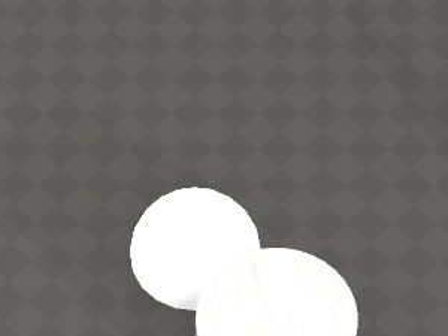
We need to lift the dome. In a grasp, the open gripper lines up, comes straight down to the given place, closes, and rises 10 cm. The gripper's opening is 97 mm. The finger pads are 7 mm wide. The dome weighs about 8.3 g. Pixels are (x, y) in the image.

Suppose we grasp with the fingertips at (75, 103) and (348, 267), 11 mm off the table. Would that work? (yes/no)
no
